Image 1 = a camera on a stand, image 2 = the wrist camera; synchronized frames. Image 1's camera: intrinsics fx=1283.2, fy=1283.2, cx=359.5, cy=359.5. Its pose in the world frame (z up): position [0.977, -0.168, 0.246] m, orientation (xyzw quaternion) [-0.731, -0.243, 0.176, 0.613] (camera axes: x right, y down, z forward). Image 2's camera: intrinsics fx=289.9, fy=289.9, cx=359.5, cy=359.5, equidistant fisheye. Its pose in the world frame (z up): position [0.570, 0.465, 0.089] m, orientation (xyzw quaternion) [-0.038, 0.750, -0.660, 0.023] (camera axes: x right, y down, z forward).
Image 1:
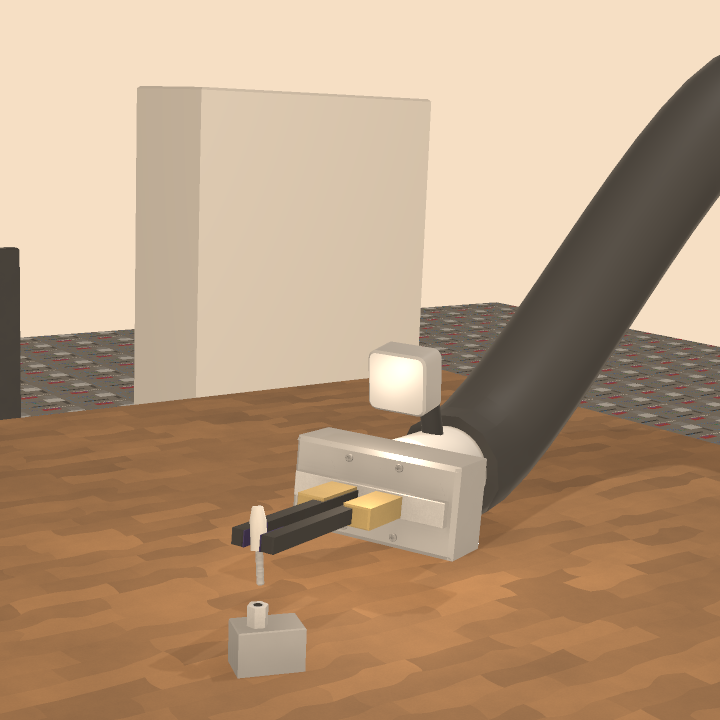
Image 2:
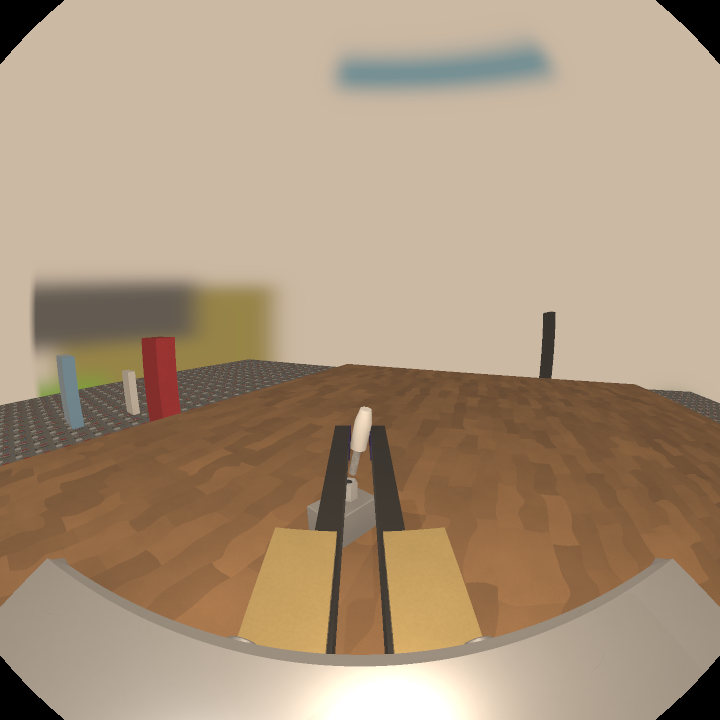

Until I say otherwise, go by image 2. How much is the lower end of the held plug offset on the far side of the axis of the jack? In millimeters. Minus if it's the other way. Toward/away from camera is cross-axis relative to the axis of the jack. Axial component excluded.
-5.5
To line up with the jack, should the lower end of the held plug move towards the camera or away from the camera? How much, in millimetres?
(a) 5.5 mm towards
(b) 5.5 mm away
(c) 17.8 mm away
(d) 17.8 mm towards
b
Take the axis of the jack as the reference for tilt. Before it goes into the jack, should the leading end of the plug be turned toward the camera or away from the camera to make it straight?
toward
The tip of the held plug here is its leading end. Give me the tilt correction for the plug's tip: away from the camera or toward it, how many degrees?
Toward the camera, 8°
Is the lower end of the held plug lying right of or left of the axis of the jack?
Right
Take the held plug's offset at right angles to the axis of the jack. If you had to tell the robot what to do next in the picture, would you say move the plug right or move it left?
I'd say move it left.
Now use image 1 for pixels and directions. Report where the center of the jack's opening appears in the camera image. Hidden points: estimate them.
x=257, y=604
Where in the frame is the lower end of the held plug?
x=260, y=584
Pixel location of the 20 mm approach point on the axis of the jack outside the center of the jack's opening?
x=258, y=567
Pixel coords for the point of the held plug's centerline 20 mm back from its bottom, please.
x=259, y=546
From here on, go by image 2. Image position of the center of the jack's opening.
x=348, y=481
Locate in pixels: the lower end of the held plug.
x=352, y=473
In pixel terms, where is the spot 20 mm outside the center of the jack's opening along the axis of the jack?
x=348, y=451
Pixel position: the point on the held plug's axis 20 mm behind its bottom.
x=358, y=444
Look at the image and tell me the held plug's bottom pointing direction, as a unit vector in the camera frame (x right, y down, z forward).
[-0.18, 0.95, 0.25]
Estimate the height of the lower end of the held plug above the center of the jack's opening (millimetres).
8.5
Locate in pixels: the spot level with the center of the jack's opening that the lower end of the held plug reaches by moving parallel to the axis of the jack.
x=352, y=486
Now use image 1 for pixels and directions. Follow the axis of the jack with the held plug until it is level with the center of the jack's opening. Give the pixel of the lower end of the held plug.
x=260, y=600
